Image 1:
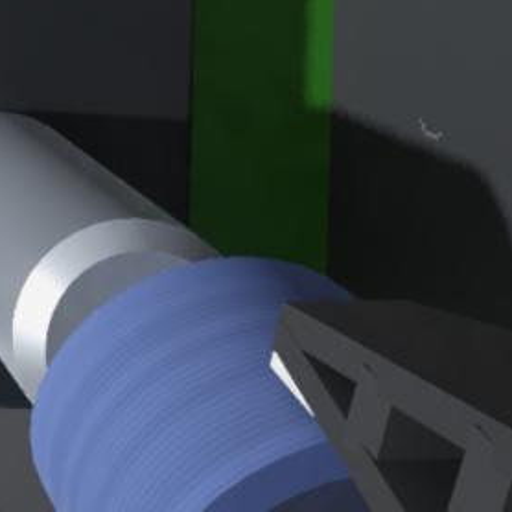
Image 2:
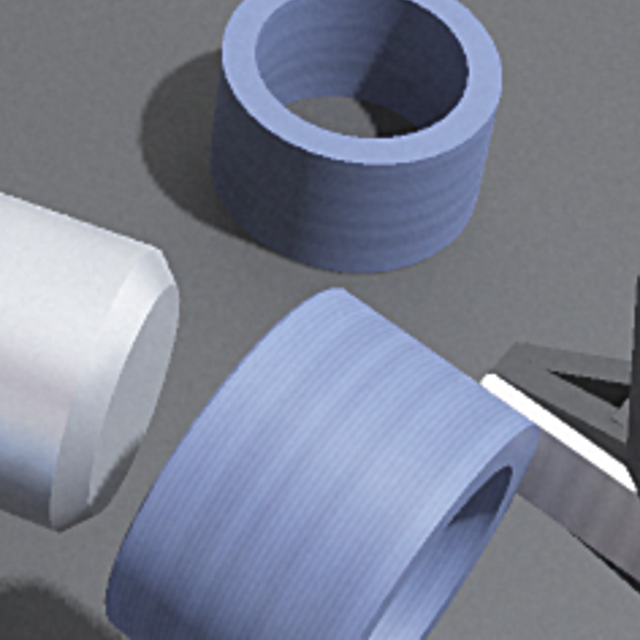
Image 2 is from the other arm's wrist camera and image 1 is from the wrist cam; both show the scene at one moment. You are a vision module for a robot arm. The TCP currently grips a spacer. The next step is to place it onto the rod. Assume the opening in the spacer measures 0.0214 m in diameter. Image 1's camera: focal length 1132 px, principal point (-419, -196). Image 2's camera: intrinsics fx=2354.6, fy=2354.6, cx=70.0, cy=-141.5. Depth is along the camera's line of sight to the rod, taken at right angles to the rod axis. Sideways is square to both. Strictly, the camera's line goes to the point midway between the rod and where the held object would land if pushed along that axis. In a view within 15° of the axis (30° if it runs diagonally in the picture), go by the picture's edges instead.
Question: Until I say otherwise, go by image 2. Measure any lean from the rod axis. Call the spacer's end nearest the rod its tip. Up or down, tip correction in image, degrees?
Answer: Down 16°

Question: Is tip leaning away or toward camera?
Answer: away

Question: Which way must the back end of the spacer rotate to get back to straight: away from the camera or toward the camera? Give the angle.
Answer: Away from the camera, 5°

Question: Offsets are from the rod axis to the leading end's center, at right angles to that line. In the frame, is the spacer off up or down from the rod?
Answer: down
